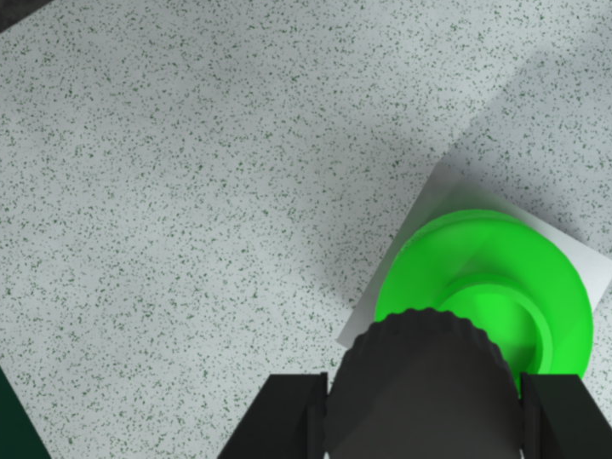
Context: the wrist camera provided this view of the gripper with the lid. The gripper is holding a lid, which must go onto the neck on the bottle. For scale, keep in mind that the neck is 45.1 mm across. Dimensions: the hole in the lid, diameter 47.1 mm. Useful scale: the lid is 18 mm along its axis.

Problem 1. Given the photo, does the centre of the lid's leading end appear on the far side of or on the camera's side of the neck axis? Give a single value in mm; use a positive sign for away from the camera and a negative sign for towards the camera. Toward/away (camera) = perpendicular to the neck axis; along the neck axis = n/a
1.1

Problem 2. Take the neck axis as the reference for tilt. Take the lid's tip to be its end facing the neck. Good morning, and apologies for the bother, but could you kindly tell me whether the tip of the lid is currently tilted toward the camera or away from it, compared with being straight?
Toward

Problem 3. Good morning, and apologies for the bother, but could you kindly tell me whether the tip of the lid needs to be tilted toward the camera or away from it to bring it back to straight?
Away

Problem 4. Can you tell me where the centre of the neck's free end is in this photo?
(488, 348)

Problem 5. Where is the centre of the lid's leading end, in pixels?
(423, 397)

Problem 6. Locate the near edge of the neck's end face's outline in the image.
(482, 284)

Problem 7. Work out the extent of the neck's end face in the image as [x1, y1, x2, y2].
[425, 284, 552, 412]

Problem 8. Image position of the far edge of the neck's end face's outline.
(494, 413)

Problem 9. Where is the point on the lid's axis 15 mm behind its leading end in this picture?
(423, 424)

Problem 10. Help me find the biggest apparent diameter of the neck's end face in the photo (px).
130 px

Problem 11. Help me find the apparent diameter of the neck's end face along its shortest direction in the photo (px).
126 px

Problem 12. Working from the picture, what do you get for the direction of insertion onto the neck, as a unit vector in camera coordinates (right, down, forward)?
[0.03, 0.05, 1.00]

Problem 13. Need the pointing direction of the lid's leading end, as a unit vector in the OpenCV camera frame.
[0.00, 0.00, 1.00]

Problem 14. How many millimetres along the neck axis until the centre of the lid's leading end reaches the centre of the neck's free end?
34.9 mm

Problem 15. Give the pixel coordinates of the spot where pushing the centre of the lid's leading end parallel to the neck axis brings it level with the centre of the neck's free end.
(426, 356)

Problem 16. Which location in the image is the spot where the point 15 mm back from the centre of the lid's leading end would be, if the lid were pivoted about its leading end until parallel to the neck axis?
(422, 421)

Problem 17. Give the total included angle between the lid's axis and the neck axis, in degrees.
3 degrees
